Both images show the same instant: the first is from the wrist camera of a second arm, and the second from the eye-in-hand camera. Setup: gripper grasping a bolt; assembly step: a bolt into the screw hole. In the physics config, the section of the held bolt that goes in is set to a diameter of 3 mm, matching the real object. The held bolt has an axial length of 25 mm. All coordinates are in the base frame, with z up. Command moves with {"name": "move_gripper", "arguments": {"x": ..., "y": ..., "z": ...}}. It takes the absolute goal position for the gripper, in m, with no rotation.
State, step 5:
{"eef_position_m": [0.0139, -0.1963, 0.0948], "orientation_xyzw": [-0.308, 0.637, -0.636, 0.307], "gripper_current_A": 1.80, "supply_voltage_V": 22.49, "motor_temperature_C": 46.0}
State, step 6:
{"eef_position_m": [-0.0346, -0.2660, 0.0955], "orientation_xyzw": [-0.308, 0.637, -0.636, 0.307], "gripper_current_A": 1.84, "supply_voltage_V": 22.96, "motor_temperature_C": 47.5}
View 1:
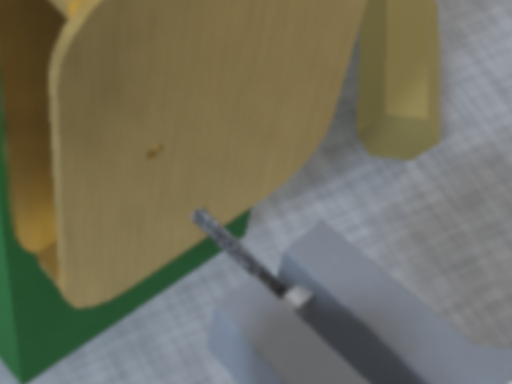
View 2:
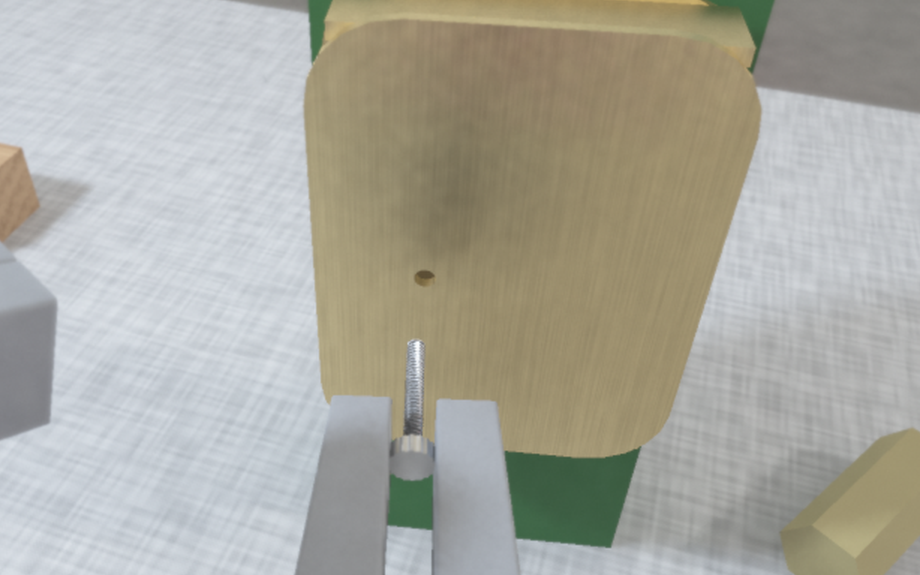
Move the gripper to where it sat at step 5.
{"name": "move_gripper", "arguments": {"x": 0.0139, "y": -0.1963, "z": 0.0948}}

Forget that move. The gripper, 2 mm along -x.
{"name": "move_gripper", "arguments": {"x": -0.0366, "y": -0.2660, "z": 0.0955}}
